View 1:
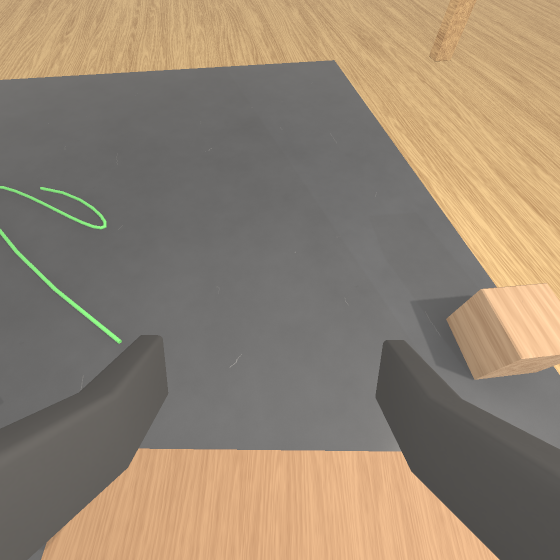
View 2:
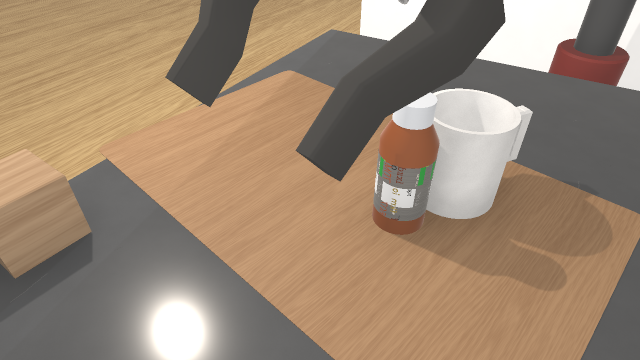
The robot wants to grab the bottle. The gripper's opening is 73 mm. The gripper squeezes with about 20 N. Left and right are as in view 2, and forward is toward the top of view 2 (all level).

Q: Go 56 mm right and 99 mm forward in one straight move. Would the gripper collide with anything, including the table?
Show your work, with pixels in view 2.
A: Path of the gripper's tip: (245, 125) to (365, 37)
Height above the table: 153 mm to 153 mm
Nothing is in the way.
Answer: No
